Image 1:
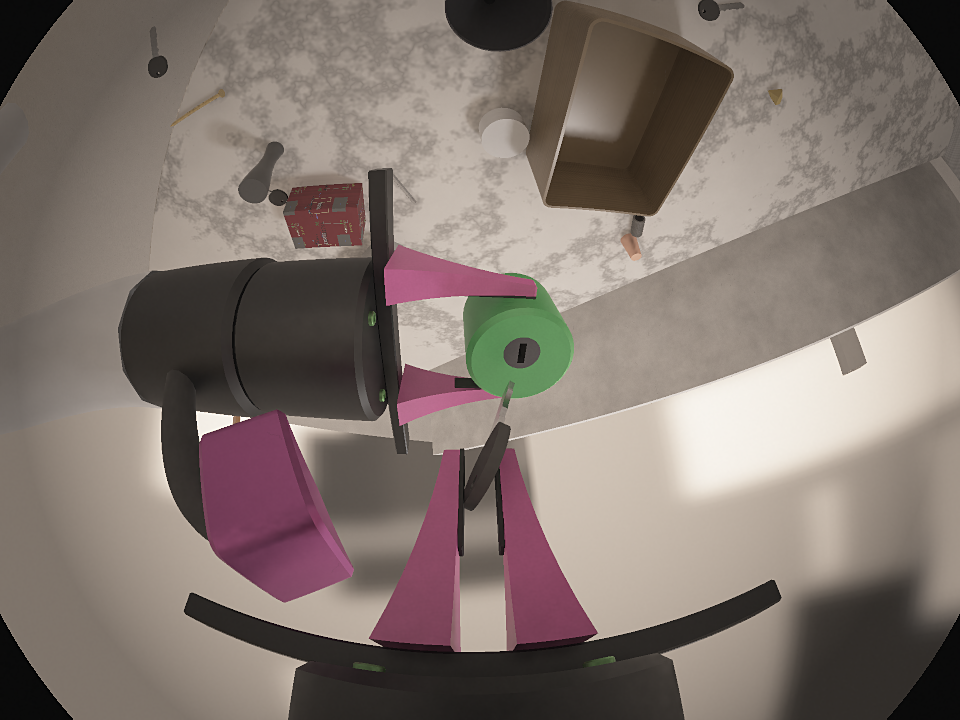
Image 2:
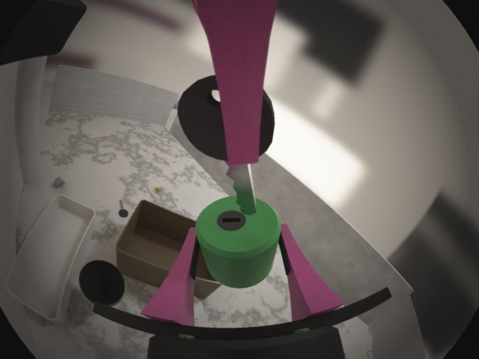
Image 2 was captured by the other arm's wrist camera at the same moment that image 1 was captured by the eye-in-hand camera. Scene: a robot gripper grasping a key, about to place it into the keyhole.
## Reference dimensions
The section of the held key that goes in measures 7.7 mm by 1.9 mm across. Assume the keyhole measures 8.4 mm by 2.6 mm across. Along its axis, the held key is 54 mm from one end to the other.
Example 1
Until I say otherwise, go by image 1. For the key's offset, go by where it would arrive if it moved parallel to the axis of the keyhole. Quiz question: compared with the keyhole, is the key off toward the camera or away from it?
Away from it
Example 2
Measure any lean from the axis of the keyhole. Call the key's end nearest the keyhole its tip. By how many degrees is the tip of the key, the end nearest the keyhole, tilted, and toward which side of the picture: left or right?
14° to the right
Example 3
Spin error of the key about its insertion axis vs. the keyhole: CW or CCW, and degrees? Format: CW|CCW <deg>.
CW 17
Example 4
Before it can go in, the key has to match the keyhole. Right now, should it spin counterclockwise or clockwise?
counterclockwise
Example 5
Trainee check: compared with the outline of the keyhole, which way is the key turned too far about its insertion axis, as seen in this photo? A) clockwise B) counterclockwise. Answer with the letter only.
A
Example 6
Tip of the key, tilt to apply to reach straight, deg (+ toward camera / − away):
14°
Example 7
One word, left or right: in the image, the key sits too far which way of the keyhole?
left
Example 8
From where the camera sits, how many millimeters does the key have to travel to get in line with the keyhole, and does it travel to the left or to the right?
7 mm, to the right
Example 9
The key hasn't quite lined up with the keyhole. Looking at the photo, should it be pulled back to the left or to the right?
It should be pulled back to the right.
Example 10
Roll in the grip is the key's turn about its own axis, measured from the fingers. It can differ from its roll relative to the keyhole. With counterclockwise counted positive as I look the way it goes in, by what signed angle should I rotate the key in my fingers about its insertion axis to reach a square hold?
23°
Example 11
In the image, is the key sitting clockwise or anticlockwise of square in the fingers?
clockwise
